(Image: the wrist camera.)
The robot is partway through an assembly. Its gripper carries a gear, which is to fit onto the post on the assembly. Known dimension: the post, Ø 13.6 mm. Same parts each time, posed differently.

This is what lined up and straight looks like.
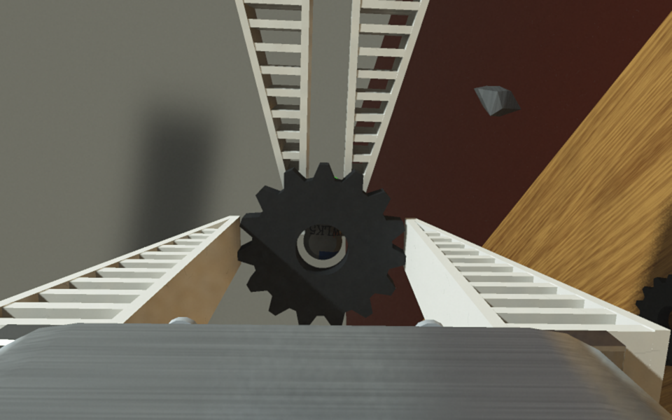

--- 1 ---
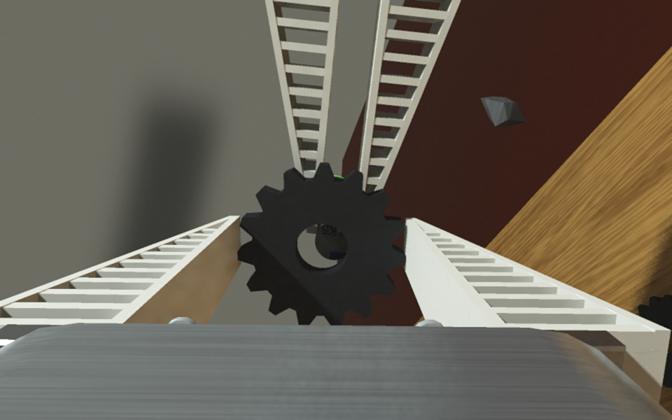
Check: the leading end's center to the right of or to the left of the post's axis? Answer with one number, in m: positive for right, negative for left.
-0.0040
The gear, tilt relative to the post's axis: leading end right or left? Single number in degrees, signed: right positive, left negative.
1
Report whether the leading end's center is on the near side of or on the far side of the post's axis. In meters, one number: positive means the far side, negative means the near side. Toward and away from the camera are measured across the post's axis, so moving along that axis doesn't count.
-0.0003
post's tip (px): [334, 243]
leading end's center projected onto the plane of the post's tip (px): [322, 241]
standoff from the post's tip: 0.0023 m

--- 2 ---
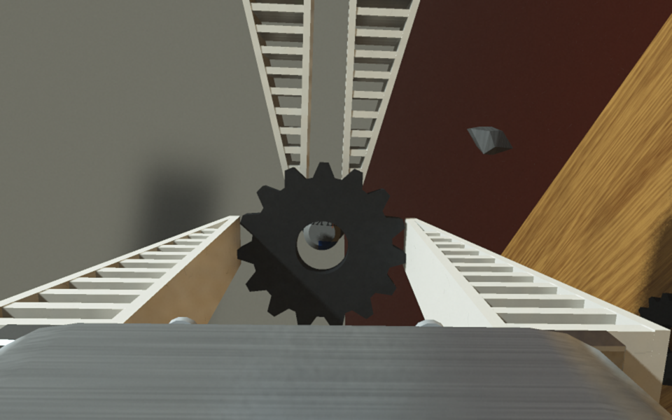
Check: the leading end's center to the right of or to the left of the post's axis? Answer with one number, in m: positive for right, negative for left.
0.0005
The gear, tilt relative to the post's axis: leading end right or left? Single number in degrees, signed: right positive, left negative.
0
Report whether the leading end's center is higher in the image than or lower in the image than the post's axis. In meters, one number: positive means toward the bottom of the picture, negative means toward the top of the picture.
0.0028
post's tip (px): [321, 232]
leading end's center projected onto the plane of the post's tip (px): [323, 240]
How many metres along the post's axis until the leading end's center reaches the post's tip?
Can't tell exactly when looking along the axis: roughly 0.0020 to 0.0200 m. A side view would settle it.

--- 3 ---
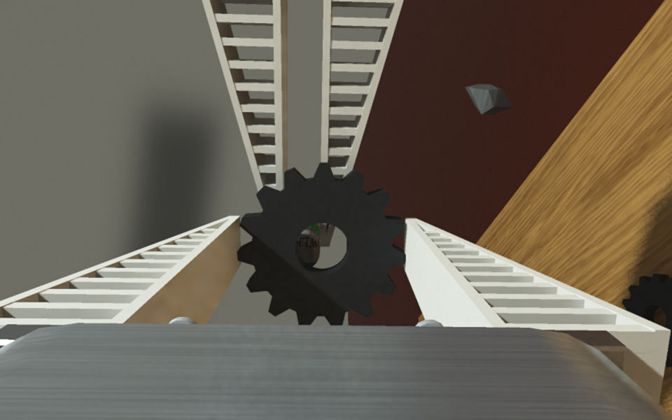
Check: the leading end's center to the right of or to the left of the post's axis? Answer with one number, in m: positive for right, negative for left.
0.0070
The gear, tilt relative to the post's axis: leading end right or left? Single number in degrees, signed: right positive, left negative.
-1
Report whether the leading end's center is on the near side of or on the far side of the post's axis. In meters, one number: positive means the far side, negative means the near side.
-0.0060
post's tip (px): [300, 254]
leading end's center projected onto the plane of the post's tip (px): [322, 240]
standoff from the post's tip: 0.0036 m

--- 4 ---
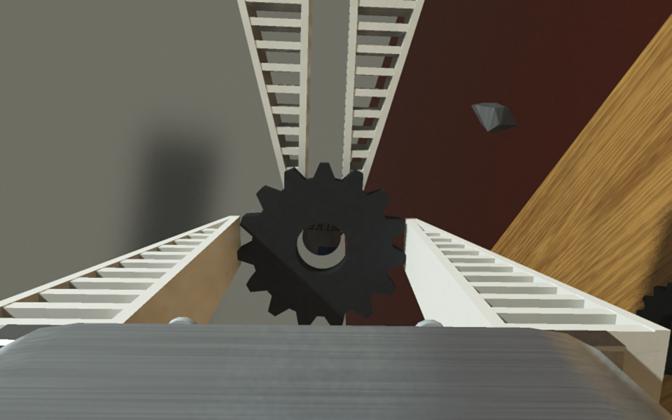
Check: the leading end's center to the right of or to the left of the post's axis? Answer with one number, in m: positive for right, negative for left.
0.0004
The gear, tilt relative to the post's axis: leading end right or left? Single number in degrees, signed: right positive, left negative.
0
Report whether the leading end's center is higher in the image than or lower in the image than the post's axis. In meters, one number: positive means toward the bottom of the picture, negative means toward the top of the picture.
0.0016
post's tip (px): [321, 237]
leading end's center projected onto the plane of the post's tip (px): [322, 242]
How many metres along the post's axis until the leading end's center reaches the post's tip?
Can't tell exactly when looking along the axis: roughly 0.0000 to 0.0120 m. A side view would settle it.

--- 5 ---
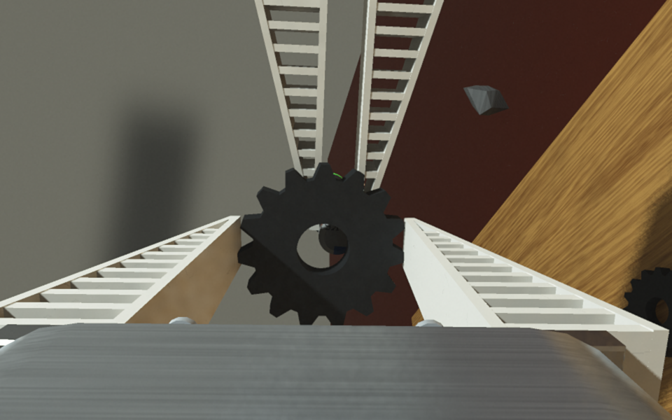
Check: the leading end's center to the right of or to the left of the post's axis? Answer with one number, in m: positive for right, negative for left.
-0.0057
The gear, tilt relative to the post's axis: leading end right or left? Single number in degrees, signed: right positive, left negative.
-4
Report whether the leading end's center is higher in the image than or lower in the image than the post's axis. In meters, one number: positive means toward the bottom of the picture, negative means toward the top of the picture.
0.0003
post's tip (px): [337, 238]
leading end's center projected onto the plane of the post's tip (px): [321, 239]
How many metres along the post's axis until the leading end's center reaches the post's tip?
Can't tell exactly when looking along the axis: roughly 0.0000 to 0.0160 m. A side view would settle it.

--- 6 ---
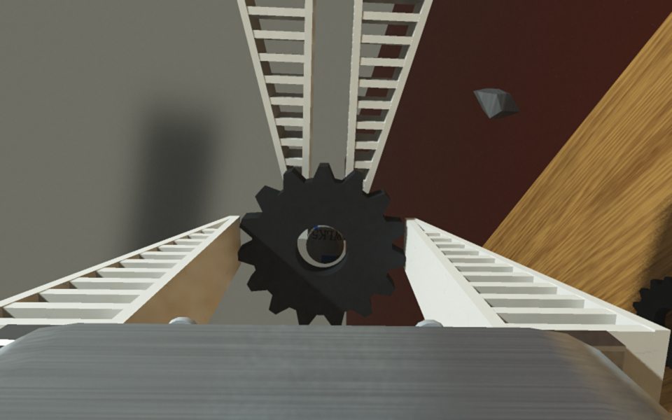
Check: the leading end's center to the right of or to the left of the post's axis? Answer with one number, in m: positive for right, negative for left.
-0.0009
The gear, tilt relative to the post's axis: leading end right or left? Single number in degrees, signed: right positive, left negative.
1
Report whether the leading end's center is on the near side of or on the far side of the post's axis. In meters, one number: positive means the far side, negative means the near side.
-0.0026
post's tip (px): [324, 247]
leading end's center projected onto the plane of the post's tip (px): [323, 239]
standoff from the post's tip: 0.0048 m
